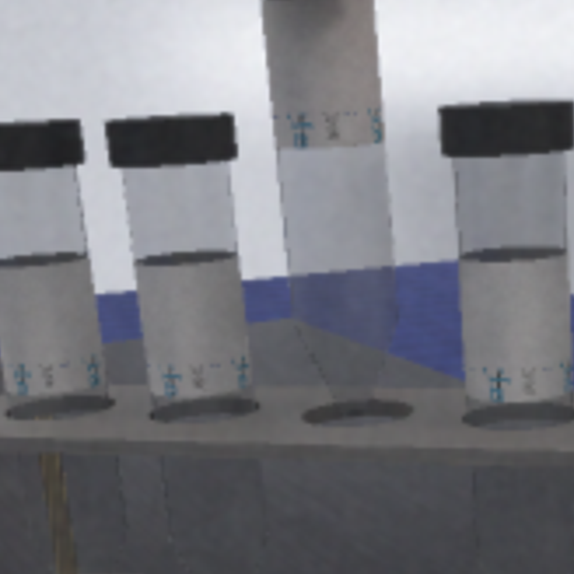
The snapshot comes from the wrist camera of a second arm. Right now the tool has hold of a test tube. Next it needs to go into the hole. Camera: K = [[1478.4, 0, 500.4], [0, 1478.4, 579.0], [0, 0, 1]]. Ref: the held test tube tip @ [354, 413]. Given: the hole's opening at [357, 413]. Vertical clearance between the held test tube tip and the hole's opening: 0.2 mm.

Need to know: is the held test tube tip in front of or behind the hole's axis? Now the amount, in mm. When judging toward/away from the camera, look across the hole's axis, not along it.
Hard to tell from this view: somewhere between 4 mm in front and 9 mm behind. I'd look again from closer, or from another side.
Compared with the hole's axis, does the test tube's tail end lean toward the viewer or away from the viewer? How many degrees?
0.0 deg
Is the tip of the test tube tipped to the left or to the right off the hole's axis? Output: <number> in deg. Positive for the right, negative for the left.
0.3
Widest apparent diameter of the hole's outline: 114 px
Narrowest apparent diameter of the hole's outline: 26 px
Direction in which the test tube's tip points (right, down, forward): [0.05, 0.94, 0.34]
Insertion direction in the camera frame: [0.05, 0.94, 0.34]
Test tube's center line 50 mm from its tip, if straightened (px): [332, 149]
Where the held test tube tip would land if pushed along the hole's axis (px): [354, 413]
